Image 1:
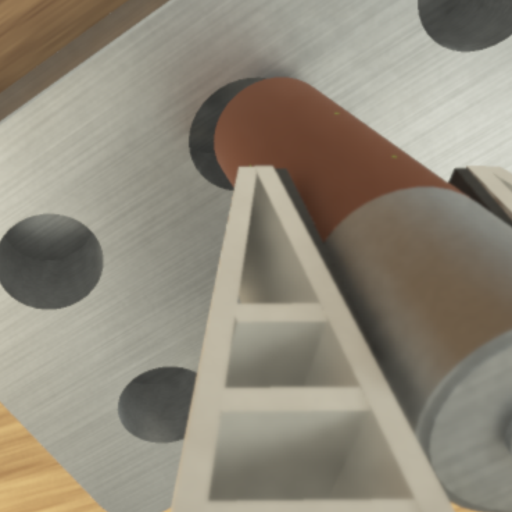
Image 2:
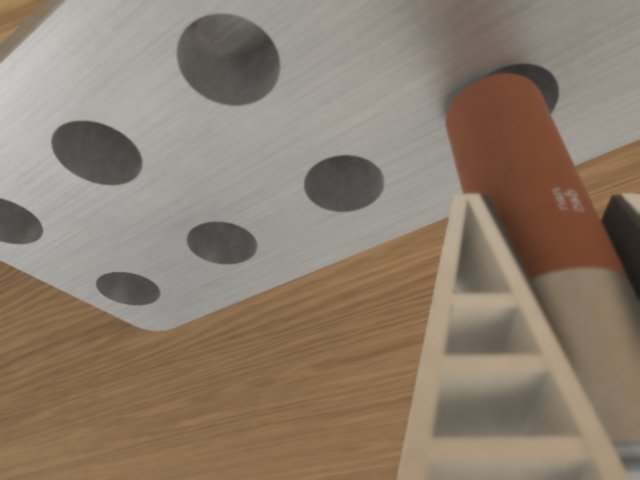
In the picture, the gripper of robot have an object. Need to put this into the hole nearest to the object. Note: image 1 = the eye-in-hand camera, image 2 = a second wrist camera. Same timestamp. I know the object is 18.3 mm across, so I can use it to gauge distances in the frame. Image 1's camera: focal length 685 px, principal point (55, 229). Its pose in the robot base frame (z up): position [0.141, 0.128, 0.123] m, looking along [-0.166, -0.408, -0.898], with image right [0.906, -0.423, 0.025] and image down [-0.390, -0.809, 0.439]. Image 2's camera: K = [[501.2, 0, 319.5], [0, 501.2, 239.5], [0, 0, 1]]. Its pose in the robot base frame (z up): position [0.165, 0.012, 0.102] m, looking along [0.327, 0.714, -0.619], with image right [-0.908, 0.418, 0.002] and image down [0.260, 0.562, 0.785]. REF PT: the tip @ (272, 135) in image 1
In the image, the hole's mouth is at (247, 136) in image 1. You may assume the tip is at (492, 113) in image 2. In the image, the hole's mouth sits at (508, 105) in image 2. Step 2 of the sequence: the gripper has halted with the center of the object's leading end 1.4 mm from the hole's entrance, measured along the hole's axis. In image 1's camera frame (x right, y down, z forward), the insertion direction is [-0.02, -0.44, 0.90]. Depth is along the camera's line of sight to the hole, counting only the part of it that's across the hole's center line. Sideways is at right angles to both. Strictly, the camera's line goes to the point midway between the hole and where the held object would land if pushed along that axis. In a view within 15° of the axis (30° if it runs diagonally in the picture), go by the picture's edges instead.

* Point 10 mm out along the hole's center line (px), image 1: (266, 158)
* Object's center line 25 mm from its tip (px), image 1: (333, 199)
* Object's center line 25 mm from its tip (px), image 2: (526, 208)
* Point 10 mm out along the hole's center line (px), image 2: (521, 139)
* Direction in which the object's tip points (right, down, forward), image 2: [-0.01, -0.79, 0.62]
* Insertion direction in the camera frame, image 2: [0.00, -0.79, 0.62]
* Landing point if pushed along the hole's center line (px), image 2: (490, 108)
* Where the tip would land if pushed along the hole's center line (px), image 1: (269, 132)

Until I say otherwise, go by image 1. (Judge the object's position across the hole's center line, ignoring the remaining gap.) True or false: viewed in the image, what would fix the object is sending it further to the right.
False

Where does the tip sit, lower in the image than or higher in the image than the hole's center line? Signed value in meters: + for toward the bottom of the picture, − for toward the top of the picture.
-0.0007

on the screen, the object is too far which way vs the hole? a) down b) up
b
